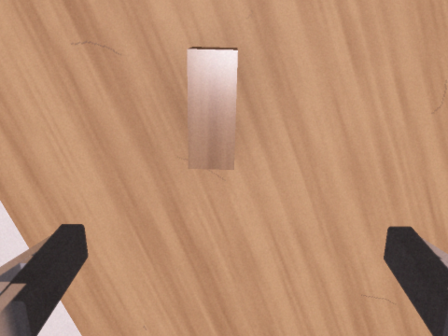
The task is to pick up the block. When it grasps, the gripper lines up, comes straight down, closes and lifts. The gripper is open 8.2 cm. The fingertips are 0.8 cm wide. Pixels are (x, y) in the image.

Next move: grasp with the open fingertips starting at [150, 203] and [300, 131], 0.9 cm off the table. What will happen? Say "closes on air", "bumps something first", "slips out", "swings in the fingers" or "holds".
slips out
